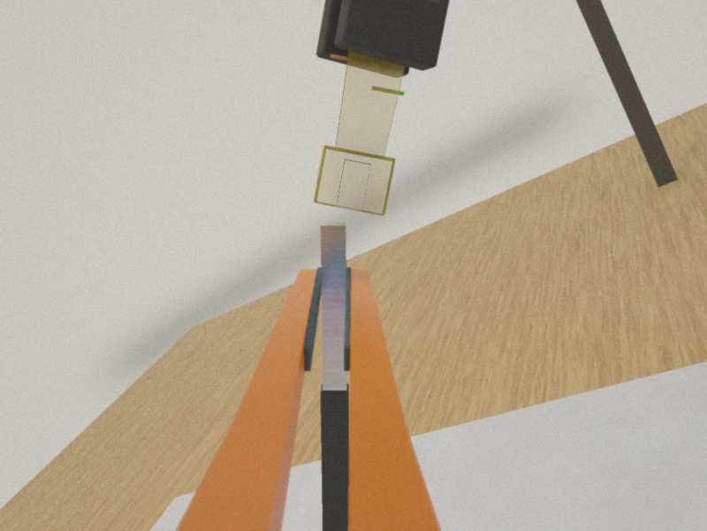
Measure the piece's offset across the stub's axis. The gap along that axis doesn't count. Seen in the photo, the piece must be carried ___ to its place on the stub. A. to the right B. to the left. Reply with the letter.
B
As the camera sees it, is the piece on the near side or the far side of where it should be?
the far side
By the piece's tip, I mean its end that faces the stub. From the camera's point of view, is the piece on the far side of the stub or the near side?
The far side
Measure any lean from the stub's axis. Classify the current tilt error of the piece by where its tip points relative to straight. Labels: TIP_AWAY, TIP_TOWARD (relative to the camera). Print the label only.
TIP_TOWARD
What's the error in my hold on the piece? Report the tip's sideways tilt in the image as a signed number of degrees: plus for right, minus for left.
-11°
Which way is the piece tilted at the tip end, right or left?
Left
